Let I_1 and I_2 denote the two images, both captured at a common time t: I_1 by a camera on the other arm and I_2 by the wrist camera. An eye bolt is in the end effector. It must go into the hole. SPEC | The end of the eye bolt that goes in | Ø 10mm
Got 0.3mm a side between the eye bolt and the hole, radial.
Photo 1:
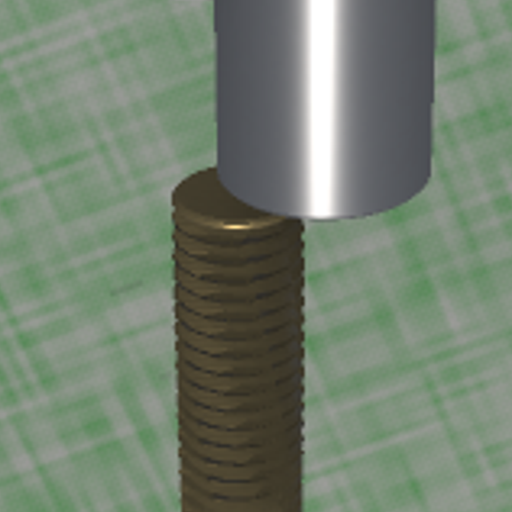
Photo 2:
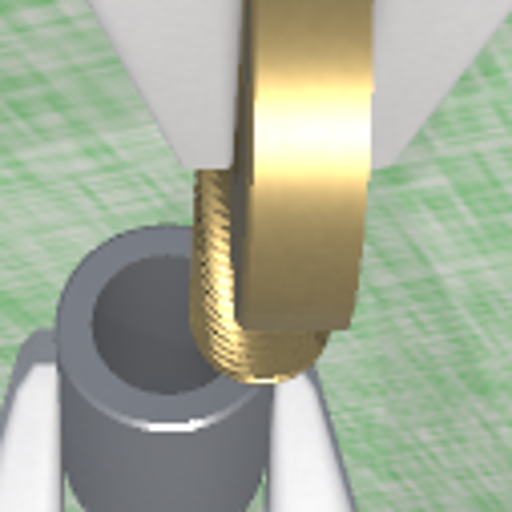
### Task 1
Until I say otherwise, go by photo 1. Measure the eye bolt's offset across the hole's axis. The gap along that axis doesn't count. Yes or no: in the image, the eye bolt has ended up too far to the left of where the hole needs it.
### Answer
Yes
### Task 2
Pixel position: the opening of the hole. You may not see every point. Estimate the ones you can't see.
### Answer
(324,173)
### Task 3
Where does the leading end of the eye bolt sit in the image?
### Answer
(237,191)
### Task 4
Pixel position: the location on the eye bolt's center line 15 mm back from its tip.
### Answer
(240,365)
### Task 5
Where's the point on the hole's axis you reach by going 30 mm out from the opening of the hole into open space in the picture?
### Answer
(322,509)
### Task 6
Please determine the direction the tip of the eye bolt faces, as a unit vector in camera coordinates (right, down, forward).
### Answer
[-0.02, -0.88, -0.47]
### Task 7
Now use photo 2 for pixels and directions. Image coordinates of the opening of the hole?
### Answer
(167,324)
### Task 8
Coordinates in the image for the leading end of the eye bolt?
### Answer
(260,321)
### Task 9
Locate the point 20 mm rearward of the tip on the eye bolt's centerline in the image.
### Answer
(273,191)
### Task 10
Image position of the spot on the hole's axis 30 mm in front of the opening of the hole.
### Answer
(172,120)
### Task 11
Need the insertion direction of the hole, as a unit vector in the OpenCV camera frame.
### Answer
[0.01, 0.36, 0.93]
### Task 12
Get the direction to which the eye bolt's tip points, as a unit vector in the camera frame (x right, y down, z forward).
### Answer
[0.01, 0.36, 0.93]
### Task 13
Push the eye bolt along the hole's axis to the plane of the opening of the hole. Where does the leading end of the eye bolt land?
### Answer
(260,328)
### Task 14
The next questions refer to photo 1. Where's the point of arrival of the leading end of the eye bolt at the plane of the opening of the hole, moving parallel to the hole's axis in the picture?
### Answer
(237,177)
